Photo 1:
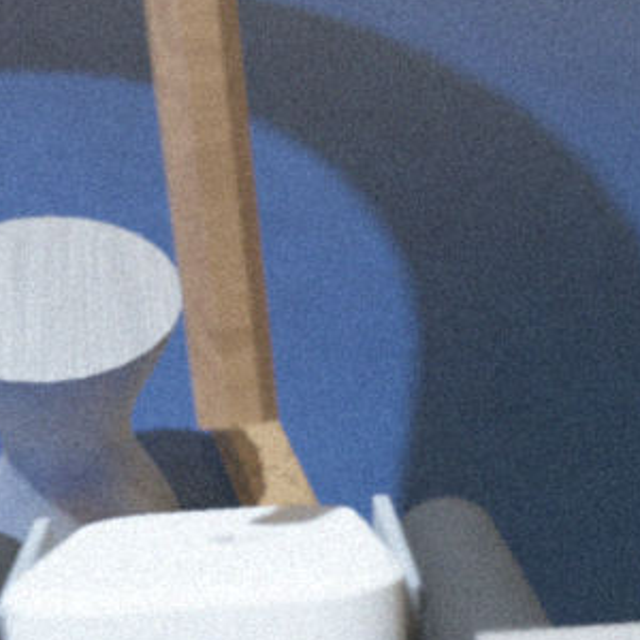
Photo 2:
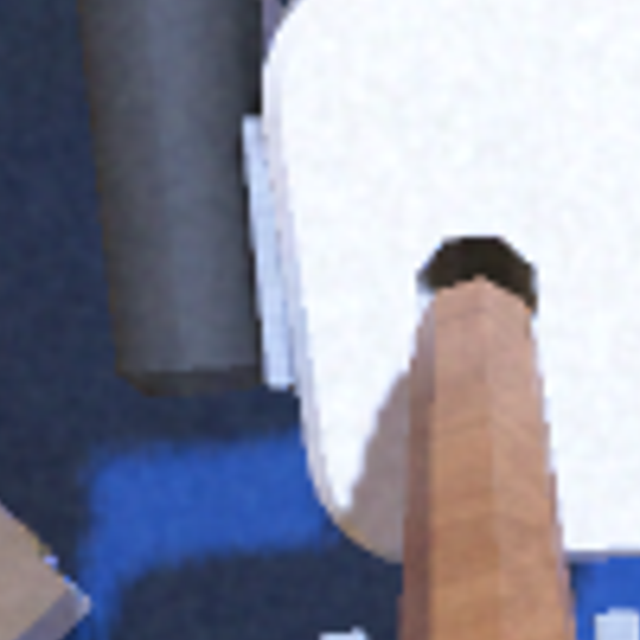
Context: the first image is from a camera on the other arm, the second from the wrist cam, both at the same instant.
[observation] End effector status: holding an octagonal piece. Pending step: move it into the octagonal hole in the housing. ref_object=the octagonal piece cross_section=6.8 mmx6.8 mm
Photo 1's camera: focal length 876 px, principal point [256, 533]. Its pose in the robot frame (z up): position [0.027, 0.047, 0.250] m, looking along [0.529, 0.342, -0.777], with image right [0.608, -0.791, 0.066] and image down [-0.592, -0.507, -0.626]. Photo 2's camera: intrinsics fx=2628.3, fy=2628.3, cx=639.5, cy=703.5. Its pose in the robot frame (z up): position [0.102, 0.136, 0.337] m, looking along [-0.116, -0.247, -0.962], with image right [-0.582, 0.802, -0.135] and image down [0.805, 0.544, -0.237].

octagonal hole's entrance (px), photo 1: [248, 535]
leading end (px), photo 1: [238, 422]
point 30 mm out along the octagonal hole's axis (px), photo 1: [223, 185]
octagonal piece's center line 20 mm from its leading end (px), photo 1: [210, 179]
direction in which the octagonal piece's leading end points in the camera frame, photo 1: [0.11, 0.96, 0.24]
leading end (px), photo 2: [475, 340]
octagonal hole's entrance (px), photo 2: [476, 295]
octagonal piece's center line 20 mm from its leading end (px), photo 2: [480, 441]
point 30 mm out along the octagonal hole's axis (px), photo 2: [464, 483]
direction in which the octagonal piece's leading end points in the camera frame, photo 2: [-0.07, -0.39, 0.92]
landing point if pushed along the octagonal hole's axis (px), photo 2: [479, 284]
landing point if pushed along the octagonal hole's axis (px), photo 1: [246, 536]
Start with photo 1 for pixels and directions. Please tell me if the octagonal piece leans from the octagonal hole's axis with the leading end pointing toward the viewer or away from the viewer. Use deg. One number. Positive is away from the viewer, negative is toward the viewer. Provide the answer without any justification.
5
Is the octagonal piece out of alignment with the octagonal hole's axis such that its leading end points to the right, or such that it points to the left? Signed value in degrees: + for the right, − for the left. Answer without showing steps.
2
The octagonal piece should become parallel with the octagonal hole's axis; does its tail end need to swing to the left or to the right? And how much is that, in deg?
2° right
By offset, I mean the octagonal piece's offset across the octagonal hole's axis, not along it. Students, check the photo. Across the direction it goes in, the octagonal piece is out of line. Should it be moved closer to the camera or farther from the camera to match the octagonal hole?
Farther
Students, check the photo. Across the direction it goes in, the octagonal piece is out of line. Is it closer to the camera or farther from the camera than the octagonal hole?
Closer
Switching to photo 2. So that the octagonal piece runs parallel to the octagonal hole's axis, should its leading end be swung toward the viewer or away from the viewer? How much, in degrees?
5° toward
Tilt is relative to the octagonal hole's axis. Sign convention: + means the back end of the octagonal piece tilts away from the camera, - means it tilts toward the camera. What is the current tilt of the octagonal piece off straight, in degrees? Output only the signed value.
-5
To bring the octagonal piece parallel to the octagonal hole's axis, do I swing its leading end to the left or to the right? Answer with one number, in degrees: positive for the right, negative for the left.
2
